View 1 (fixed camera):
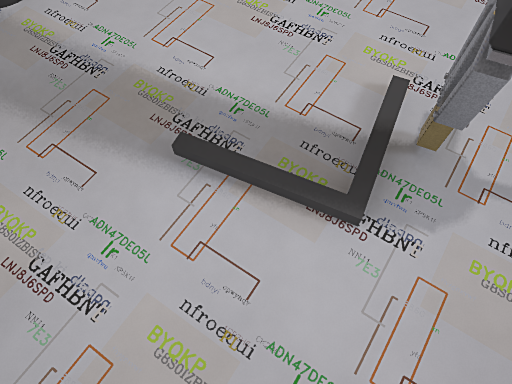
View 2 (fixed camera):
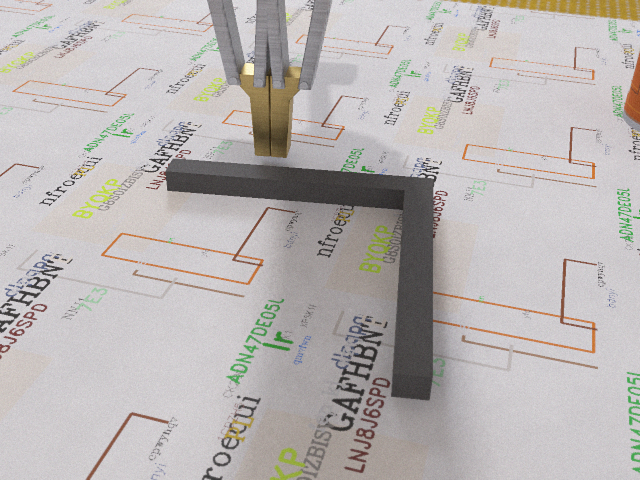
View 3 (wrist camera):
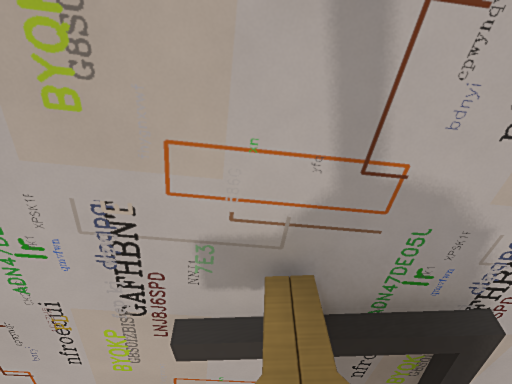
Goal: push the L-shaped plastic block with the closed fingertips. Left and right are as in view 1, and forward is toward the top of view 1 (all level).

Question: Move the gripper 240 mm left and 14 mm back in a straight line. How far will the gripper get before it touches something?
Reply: About 25 mm
